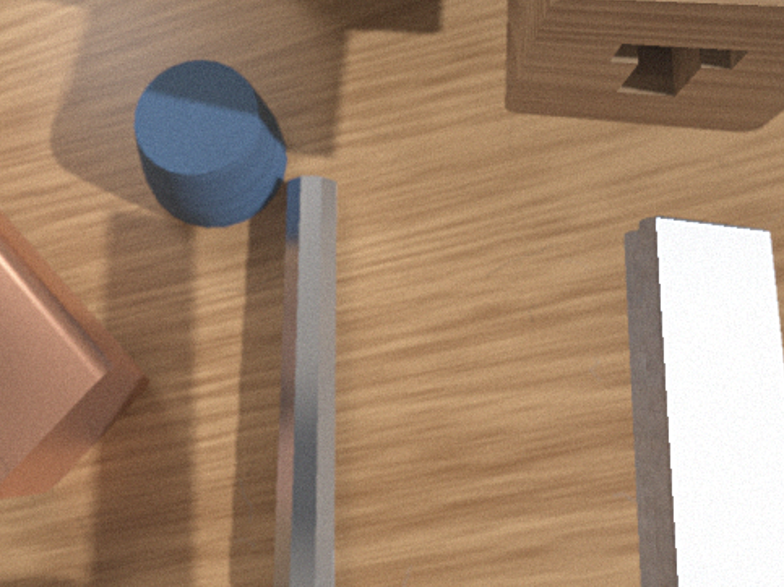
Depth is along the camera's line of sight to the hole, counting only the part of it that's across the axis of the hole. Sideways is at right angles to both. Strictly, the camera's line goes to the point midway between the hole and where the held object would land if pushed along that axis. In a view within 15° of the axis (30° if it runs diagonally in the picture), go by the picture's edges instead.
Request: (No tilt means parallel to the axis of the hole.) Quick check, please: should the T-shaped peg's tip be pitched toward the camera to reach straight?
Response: No

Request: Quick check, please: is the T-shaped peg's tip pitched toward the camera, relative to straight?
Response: Yes

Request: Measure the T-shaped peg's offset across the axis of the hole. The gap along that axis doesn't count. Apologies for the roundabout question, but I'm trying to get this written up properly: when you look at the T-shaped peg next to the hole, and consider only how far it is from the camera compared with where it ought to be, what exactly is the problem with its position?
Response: It's too close to the camera

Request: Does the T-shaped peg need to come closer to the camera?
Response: No.
